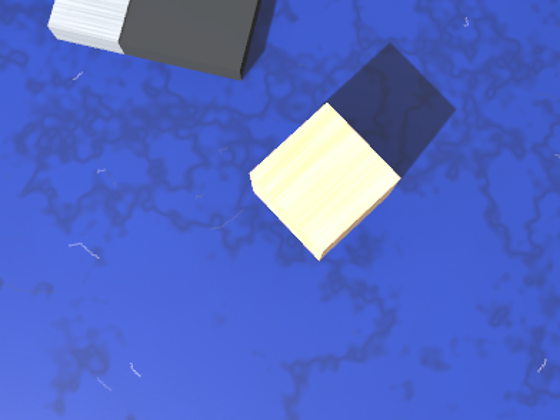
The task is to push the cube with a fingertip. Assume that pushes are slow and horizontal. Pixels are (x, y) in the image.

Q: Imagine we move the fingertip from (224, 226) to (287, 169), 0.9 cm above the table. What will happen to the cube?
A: It slides, and turns clockwise by about 40° (seen from above).
